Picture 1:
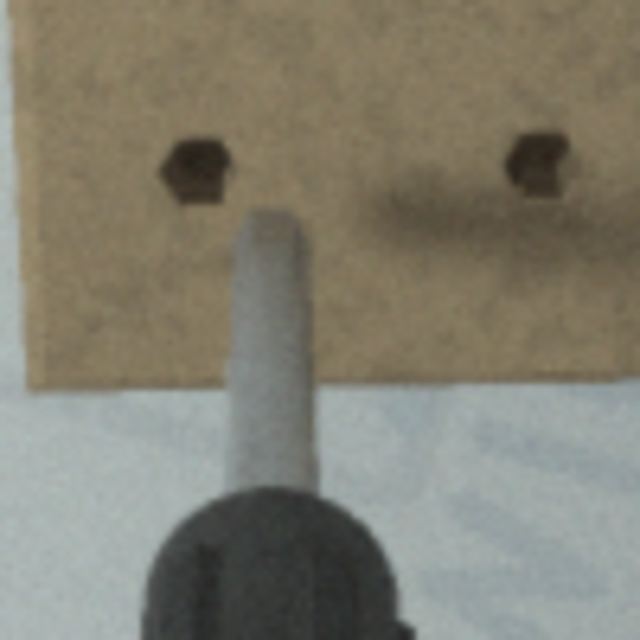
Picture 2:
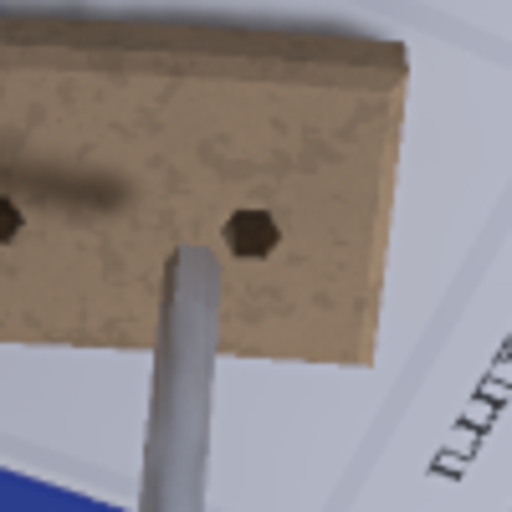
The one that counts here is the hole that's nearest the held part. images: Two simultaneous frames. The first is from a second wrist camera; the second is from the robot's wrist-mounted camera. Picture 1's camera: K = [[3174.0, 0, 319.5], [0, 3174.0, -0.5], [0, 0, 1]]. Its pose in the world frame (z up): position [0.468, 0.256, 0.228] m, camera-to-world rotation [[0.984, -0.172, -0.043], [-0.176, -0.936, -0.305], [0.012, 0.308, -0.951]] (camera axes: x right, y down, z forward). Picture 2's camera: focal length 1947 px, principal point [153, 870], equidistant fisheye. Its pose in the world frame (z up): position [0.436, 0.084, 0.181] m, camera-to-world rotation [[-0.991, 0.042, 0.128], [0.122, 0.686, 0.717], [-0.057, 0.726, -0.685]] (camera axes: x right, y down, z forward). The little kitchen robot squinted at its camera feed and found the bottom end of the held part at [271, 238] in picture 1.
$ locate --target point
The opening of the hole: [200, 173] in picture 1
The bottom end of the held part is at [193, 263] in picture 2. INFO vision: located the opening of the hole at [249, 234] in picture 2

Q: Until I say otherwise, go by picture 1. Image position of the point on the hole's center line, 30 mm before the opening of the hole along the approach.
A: [190, 340]
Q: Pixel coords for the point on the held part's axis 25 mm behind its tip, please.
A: [271, 349]
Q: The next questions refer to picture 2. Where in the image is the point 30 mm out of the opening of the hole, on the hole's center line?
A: [243, 397]
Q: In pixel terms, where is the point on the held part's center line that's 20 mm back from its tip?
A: [181, 393]
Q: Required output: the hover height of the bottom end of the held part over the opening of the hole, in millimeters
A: 9
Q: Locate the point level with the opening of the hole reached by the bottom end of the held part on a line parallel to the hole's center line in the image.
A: [196, 218]
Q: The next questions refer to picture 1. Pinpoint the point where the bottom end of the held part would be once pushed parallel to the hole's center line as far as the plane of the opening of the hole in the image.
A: [271, 190]
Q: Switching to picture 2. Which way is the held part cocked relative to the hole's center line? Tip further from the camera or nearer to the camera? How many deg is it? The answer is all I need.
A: 5.7° nearer
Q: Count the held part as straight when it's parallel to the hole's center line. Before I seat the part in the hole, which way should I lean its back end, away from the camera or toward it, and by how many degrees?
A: Toward the camera, by 5.7 degrees.
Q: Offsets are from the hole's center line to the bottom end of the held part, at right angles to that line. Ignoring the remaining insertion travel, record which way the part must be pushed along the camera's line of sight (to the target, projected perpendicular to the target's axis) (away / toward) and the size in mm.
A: Away, 1 mm
